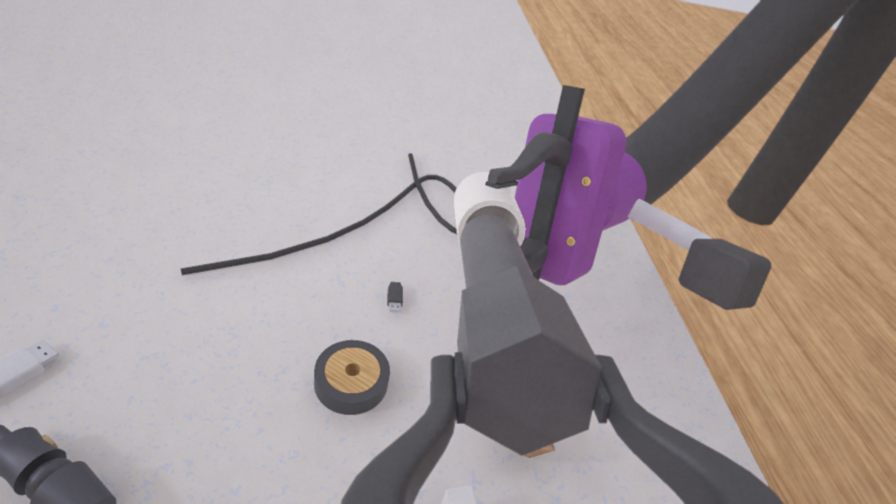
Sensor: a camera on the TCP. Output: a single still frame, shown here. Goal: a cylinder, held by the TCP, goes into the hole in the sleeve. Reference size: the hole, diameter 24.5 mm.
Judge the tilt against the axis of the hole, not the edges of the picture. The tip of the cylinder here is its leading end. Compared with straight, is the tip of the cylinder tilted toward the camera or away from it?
The tip is tilted 4° away from the camera.
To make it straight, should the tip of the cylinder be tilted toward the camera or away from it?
The tip should be tilted 4° toward the camera.
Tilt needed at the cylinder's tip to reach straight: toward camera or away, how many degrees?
Toward, 4°
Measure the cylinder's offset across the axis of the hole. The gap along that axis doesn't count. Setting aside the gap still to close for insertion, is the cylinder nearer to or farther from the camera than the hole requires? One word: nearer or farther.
farther
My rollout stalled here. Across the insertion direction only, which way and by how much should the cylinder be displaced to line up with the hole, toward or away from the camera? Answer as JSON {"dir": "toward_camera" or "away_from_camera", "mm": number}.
{"dir": "toward_camera", "mm": 1.5}
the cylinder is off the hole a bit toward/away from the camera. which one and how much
away, 1.5 mm
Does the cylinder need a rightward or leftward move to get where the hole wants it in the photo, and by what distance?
Rightward, 2.6 mm
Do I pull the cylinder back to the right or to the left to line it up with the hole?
right
